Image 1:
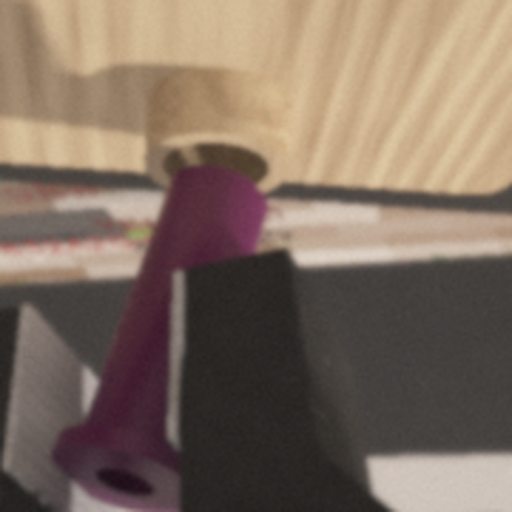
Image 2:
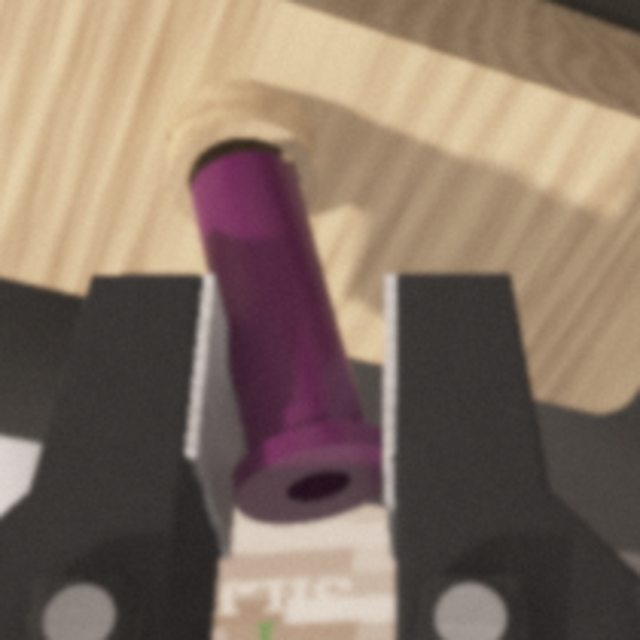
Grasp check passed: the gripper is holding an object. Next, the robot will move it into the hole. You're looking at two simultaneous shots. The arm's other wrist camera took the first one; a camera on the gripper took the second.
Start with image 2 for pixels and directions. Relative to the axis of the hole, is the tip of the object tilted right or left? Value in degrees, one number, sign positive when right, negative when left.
-9

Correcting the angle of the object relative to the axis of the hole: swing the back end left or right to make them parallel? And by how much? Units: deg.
Left, 9°

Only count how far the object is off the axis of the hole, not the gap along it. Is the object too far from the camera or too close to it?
Too close to the camera, by 1.3 mm.

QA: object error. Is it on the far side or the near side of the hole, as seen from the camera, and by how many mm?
Near side, 1.3 mm

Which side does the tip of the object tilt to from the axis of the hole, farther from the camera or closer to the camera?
Closer

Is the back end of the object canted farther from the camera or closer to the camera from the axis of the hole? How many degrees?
Farther, 14°
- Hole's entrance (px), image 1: (215, 167)
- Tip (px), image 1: (218, 198)
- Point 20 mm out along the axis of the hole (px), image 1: (207, 363)
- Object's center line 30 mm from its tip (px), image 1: (128, 471)
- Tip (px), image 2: (244, 188)
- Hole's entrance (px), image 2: (244, 183)
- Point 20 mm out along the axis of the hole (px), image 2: (250, 327)
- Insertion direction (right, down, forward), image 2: [-0.12, -0.70, 0.70]
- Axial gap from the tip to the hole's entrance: 2.6 mm
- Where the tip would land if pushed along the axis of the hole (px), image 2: (243, 171)
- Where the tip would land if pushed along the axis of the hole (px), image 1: (219, 173)
